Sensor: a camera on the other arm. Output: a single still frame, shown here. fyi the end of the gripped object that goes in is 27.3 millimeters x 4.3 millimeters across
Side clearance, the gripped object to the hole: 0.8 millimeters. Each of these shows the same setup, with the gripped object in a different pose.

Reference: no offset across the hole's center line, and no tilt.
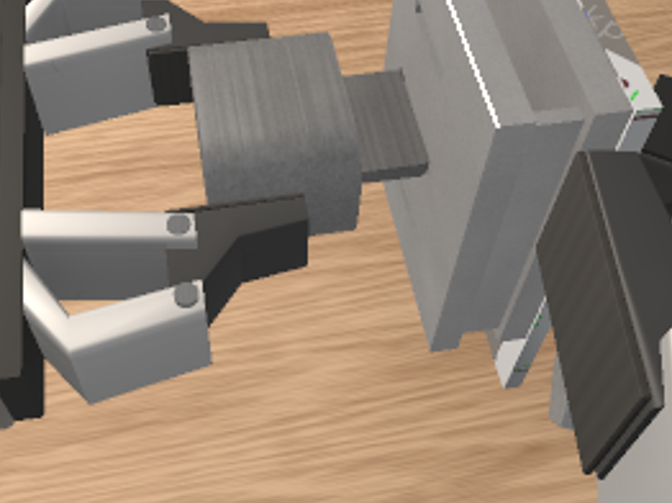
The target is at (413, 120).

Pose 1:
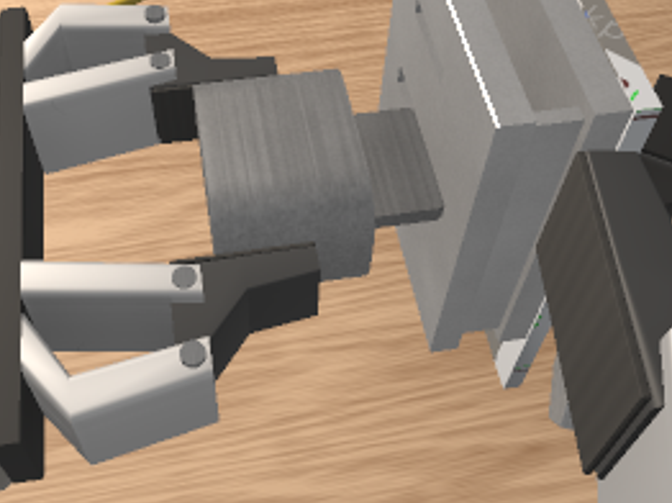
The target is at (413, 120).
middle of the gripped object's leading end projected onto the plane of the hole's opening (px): (428, 161)
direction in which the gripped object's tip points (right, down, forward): [0.99, -0.12, 0.10]

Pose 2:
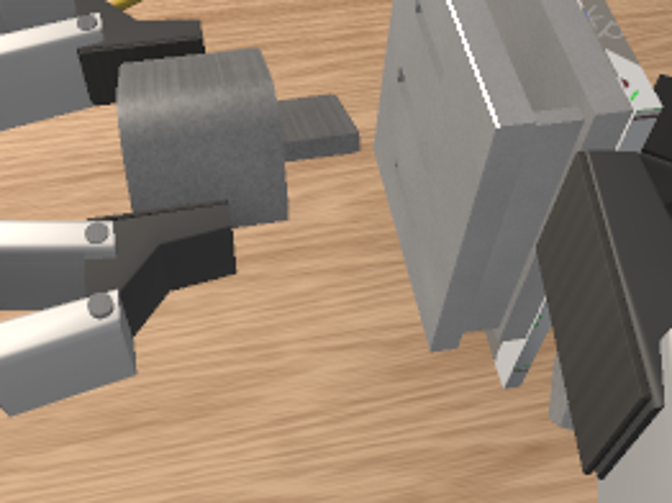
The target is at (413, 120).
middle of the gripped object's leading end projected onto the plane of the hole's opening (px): (414, 112)
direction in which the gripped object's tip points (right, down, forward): [0.99, -0.13, 0.09]

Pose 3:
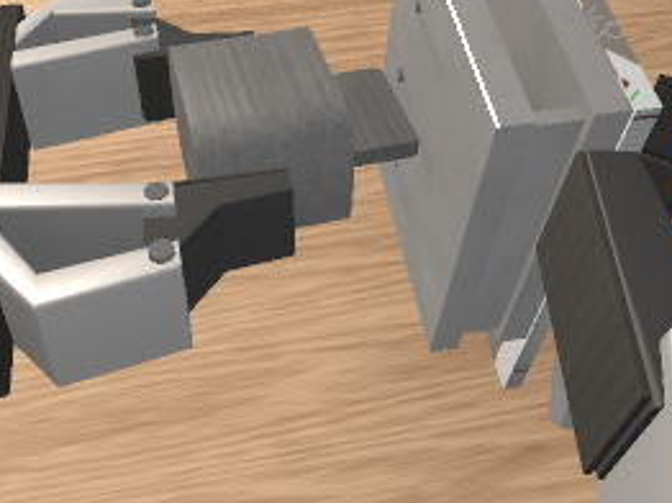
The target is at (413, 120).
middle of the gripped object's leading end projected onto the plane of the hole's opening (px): (413, 107)
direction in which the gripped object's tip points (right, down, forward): [0.97, -0.17, 0.16]
